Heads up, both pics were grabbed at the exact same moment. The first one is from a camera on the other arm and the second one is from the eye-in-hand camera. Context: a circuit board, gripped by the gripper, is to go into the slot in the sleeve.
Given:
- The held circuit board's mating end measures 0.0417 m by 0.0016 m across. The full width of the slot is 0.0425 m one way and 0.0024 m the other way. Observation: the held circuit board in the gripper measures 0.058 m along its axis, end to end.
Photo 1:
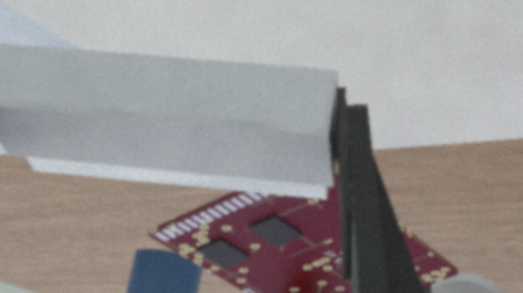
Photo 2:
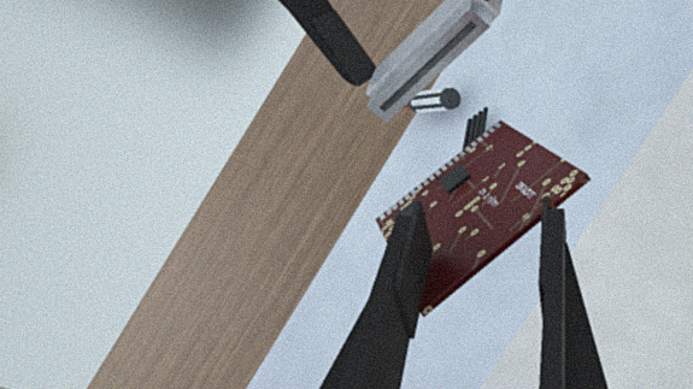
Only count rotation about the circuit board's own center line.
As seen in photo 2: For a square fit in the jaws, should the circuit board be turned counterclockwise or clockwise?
clockwise
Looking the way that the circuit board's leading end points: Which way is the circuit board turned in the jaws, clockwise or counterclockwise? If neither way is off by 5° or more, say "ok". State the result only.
counterclockwise
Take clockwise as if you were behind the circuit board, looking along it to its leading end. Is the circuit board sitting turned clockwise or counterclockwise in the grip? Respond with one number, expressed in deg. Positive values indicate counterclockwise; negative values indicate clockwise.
+31.7
